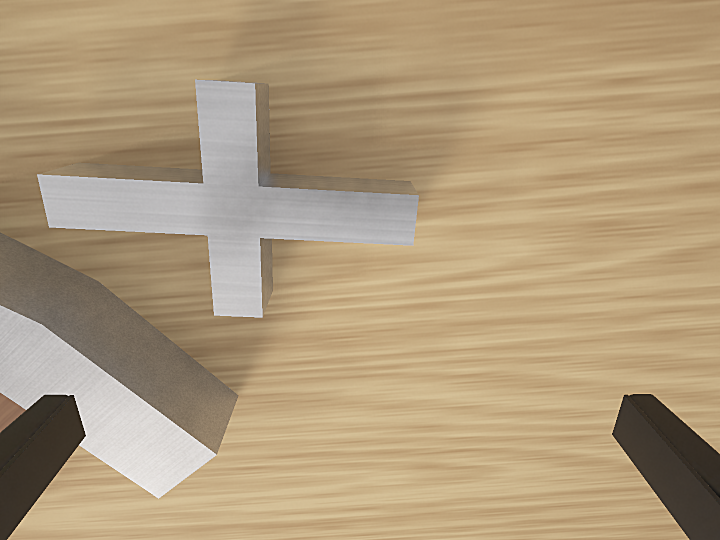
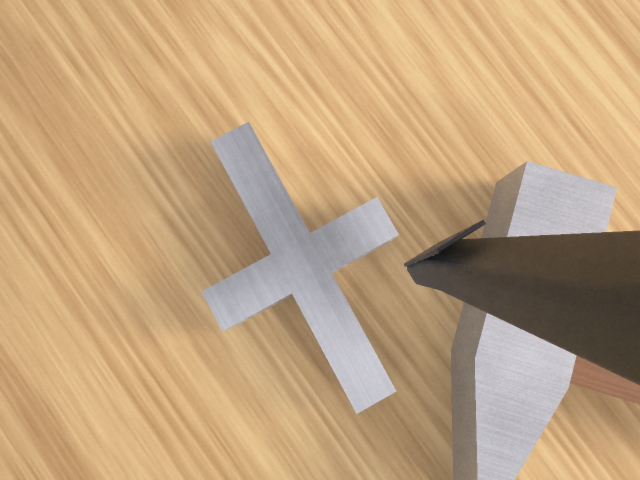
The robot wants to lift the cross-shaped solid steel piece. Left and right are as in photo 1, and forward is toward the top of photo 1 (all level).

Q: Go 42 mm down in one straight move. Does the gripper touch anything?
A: No.
